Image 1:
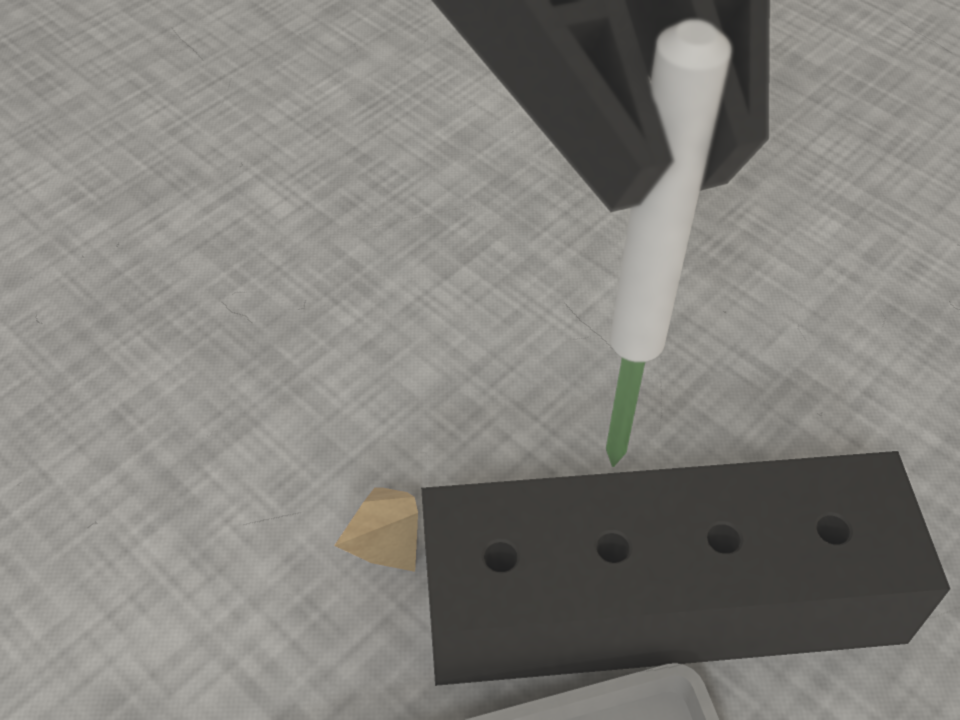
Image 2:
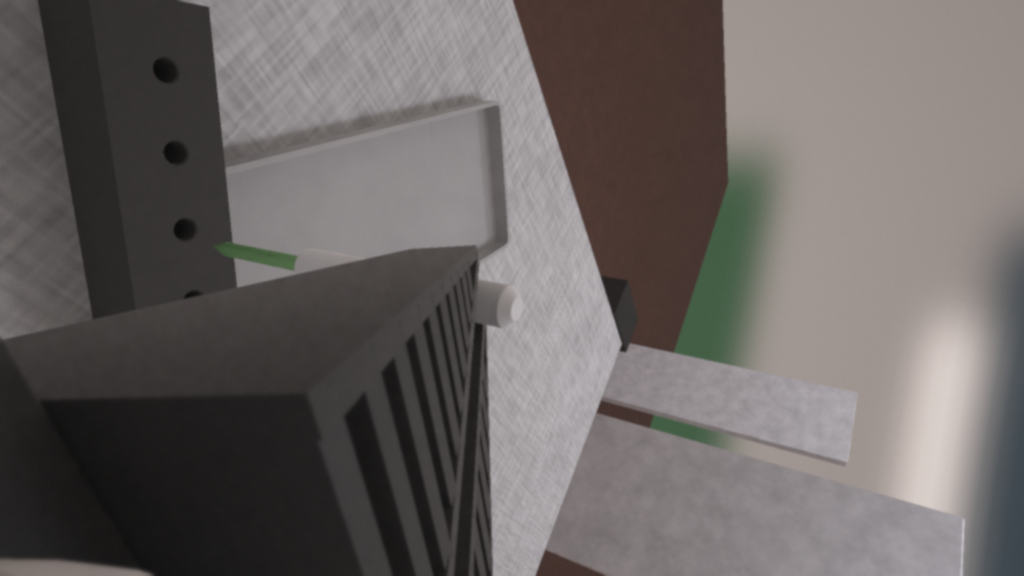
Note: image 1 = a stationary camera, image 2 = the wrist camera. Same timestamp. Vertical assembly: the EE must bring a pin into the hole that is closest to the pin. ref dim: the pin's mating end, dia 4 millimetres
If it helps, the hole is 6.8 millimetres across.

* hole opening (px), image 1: (613, 546)
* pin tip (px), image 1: (613, 465)
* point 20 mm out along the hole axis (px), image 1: (624, 496)
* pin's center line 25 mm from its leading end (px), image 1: (628, 388)
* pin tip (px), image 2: (214, 246)
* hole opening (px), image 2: (185, 229)
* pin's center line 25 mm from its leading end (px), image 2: (273, 258)
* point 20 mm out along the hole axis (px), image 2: (226, 237)
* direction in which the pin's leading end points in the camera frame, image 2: [-0.86, -0.16, 0.48]
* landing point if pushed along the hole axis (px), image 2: (168, 236)
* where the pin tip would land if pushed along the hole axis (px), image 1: (601, 523)
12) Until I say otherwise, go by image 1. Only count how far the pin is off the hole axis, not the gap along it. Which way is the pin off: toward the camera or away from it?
Away from the camera, 4.6 mm.
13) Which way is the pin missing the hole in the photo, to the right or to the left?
It's missing it to the left.
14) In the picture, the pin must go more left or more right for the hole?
More right
